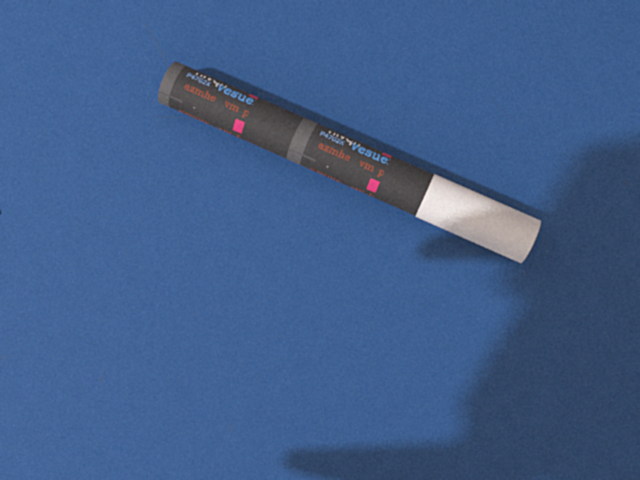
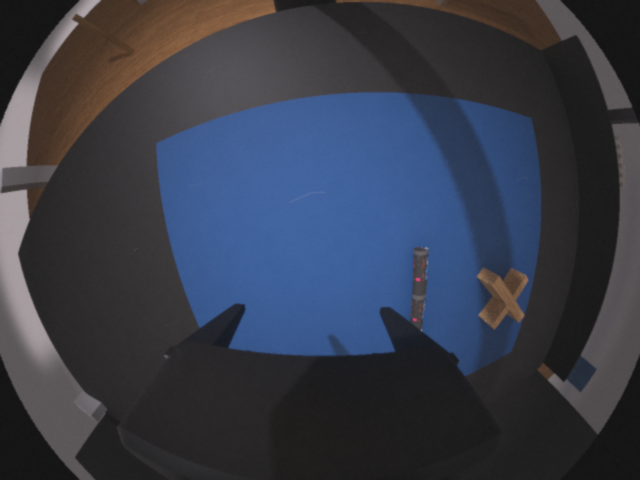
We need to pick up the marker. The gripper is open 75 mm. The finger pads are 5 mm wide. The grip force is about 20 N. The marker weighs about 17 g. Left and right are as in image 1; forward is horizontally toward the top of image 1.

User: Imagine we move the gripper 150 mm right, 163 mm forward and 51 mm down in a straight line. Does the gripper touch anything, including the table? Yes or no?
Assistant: No
